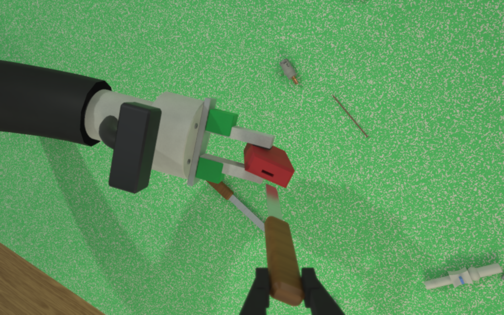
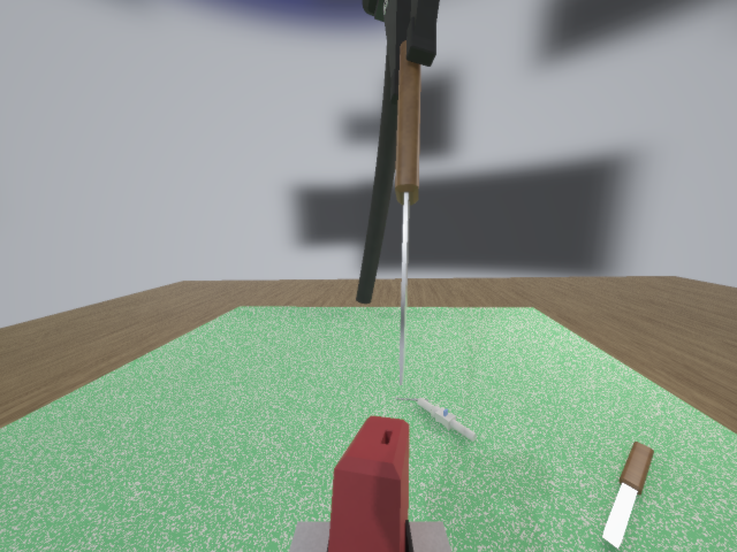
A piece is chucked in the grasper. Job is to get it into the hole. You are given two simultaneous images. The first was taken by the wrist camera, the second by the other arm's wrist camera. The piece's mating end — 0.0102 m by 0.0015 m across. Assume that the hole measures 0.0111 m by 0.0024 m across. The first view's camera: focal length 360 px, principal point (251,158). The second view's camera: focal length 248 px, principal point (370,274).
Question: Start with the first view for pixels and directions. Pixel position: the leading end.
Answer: (270,185)

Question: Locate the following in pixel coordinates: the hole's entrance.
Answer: (267,173)

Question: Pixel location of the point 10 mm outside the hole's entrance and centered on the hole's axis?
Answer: (268,177)

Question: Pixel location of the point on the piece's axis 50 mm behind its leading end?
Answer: (274,210)

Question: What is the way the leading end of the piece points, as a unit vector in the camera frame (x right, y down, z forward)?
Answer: [0.00, -0.26, 0.96]

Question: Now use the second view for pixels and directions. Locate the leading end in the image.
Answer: (401,382)

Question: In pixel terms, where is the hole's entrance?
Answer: (386,436)

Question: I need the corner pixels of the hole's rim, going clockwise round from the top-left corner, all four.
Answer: (385,429), (392,430), (388,444), (380,443)

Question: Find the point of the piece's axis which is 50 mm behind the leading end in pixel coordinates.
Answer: (405,248)

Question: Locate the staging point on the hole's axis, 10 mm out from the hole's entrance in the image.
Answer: (387,403)

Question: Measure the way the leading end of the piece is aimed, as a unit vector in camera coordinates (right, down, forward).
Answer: [-0.05, 0.98, -0.19]

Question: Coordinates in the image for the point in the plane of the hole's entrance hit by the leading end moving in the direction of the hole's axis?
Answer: (400,434)

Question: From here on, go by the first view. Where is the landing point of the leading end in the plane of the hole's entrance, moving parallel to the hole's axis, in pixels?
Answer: (269,179)

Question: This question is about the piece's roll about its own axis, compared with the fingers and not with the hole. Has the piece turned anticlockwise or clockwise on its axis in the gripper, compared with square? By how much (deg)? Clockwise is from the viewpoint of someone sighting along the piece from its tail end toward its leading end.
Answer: Clockwise, 25°

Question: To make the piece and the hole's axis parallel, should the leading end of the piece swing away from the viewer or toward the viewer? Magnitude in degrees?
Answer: Toward, 1°

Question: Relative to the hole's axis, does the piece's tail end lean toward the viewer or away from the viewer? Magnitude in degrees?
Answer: Toward, 1°

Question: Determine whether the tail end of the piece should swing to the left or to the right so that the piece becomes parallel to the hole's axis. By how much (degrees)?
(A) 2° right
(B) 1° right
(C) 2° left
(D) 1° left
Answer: A

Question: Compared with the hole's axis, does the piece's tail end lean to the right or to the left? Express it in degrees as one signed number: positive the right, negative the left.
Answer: -2

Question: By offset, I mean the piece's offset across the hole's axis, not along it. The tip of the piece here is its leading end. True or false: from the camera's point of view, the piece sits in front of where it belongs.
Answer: False

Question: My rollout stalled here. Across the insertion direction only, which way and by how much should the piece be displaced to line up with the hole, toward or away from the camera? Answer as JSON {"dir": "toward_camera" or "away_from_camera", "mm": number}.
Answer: {"dir": "toward_camera", "mm": 6}

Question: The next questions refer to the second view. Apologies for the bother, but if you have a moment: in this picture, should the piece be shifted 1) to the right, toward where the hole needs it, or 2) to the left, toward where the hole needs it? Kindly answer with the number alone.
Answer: 2

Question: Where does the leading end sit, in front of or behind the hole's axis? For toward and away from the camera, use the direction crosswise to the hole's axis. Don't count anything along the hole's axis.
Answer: Behind

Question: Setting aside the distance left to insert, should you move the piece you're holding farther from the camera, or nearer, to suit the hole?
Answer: Nearer
